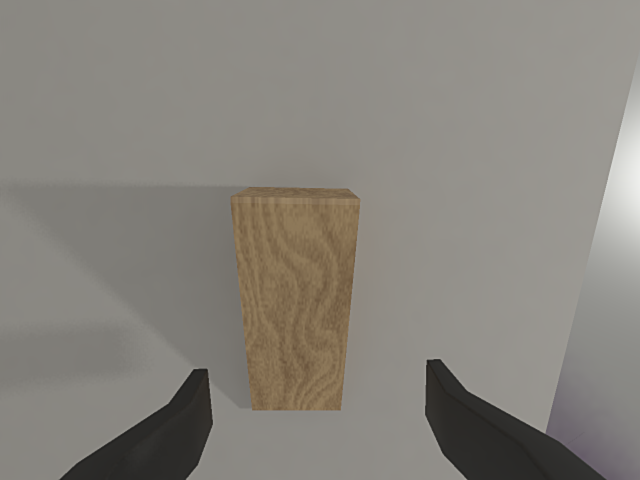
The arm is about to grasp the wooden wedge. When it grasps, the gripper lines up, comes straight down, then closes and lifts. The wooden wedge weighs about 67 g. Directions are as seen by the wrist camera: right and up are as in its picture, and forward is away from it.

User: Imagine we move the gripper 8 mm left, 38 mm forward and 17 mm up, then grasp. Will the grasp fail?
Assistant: No.

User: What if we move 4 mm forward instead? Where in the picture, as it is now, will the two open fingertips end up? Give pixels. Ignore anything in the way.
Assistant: (213, 392) and (422, 384)

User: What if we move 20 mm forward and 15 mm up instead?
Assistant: (225, 337) and (413, 330)
